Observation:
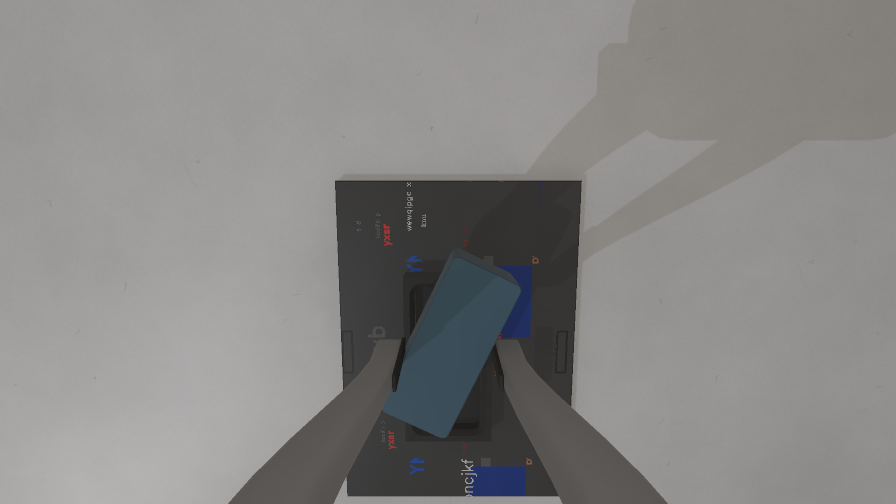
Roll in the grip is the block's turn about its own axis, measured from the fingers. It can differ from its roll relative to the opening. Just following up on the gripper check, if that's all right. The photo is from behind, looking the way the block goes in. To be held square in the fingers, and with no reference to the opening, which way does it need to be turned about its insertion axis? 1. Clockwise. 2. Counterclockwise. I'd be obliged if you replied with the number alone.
2

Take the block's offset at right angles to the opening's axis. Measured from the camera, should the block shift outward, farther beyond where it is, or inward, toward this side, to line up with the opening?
Outward

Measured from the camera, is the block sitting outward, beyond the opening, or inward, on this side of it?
Inward

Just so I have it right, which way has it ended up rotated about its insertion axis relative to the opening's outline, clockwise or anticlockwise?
Clockwise

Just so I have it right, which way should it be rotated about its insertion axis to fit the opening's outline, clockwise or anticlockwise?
Anticlockwise

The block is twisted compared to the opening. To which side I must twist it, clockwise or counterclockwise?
Counterclockwise

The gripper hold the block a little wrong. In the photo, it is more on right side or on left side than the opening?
Right side

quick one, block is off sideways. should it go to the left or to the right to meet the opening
to the left

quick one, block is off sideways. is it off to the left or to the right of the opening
to the right

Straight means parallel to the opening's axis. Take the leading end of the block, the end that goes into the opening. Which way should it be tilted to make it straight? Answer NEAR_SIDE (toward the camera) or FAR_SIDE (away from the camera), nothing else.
NEAR_SIDE

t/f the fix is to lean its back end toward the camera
false
